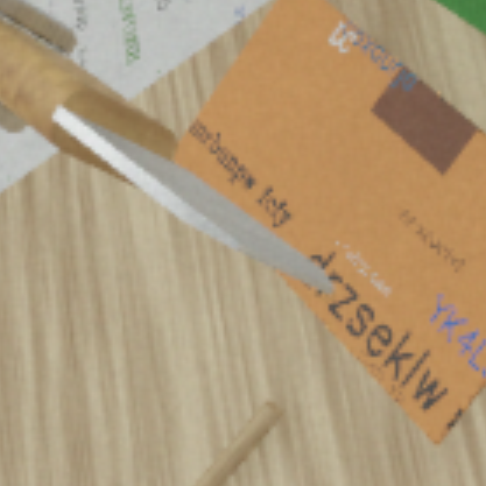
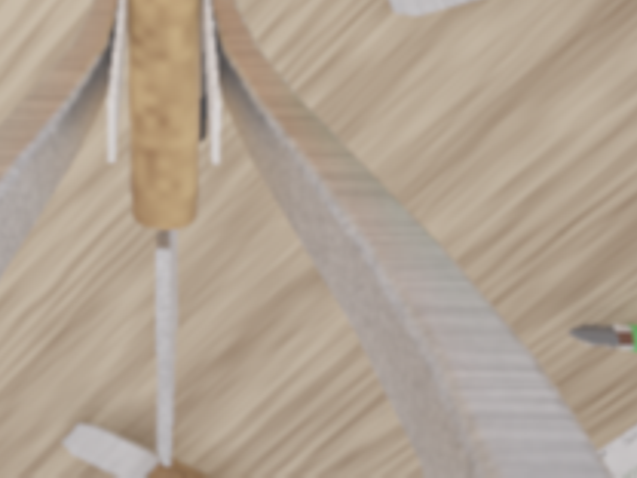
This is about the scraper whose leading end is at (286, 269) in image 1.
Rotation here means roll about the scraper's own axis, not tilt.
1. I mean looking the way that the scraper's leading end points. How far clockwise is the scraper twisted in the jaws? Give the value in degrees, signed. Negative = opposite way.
3
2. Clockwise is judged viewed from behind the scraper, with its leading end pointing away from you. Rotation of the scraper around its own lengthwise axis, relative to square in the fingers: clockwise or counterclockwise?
Clockwise
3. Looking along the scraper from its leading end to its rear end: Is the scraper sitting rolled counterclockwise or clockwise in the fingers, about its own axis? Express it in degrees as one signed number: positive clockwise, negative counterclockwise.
-3
